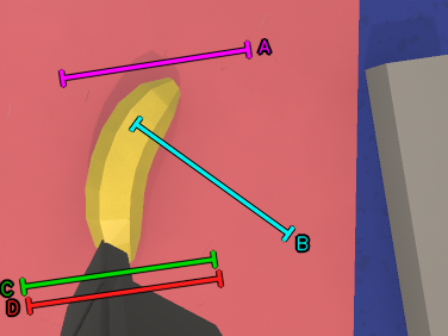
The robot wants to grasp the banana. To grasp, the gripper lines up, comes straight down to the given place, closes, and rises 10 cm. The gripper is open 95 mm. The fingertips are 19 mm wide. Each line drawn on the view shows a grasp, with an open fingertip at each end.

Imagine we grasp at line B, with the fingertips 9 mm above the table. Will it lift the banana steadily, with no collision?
No
